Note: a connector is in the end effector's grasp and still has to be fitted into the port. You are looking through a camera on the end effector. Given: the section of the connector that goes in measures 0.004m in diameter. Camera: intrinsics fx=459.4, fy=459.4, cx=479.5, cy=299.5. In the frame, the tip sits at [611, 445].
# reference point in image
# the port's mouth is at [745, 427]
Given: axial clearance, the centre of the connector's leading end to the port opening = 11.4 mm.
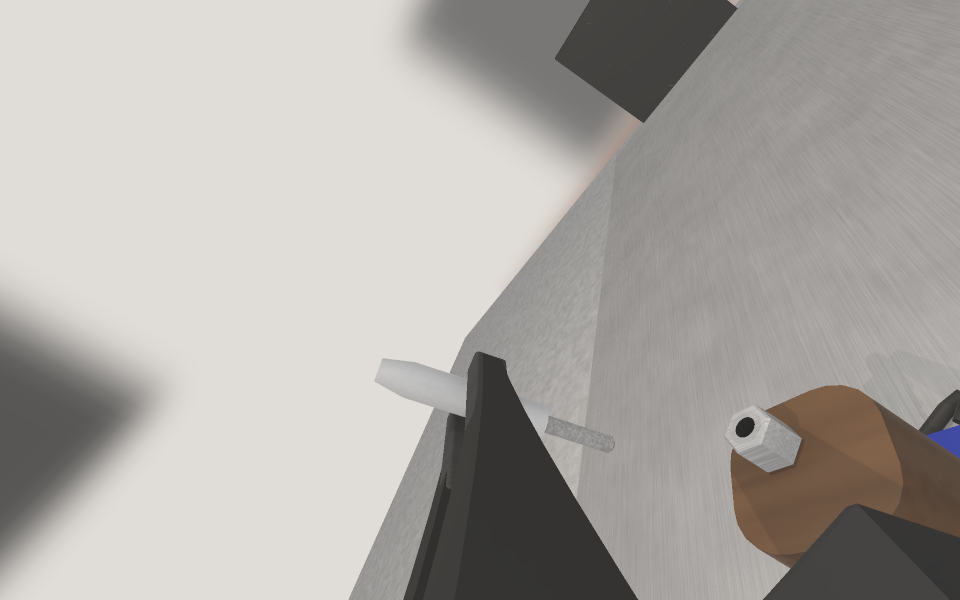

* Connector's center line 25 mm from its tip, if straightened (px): [523, 391]
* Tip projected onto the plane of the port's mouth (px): [650, 468]
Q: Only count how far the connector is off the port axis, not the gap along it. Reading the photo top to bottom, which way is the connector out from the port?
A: Toward the bottom
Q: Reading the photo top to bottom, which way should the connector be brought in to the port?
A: Toward the top
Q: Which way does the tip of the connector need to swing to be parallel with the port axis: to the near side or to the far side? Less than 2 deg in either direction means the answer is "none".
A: none
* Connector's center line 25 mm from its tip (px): [513, 413]
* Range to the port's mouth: 10.8 cm
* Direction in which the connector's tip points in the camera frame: [0.93, 0.33, 0.13]
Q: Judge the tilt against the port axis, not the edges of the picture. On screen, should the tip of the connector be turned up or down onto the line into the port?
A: down
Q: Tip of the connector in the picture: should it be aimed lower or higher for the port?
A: lower
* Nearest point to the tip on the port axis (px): [700, 398]
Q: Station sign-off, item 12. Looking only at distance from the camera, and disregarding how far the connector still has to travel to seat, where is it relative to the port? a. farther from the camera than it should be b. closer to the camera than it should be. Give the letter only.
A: a
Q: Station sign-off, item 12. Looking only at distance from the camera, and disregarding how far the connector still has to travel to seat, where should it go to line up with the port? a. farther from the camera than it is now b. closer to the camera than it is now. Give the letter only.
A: b
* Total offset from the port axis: 26 mm
